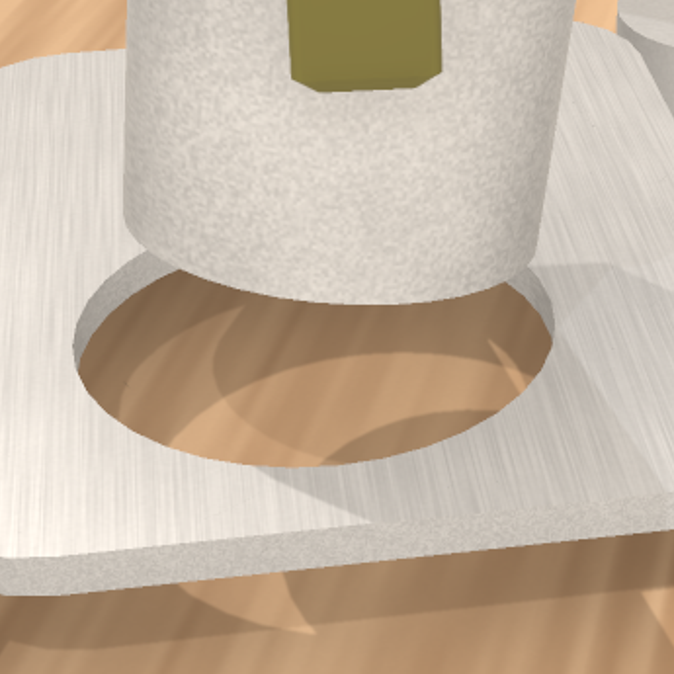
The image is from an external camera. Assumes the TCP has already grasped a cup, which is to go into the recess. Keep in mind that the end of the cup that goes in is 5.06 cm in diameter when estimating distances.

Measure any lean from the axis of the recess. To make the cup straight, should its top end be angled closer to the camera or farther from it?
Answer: It should be angled closer to the camera.

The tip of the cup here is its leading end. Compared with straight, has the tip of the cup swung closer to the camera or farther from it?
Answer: closer

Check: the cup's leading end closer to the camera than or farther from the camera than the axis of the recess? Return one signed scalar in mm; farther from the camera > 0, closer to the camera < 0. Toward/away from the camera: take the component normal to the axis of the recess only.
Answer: -2.5

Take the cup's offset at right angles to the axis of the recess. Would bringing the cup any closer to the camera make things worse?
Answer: Yes

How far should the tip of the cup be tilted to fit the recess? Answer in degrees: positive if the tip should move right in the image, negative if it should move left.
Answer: +7°

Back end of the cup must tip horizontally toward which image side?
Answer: Left
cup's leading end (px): (331, 221)
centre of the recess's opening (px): (315, 323)
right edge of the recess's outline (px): (552, 309)
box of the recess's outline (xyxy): [74, 205, 554, 467]
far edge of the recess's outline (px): (310, 206)
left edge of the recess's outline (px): (73, 337)
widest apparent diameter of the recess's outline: 482 px
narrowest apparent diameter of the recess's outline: 259 px
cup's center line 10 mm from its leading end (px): (338, 144)
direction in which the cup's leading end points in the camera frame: [-0.10, 0.95, 0.29]
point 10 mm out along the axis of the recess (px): (311, 255)
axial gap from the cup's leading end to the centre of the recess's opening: 16.2 mm
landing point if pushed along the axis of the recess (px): (337, 333)
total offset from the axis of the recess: 3.7 mm
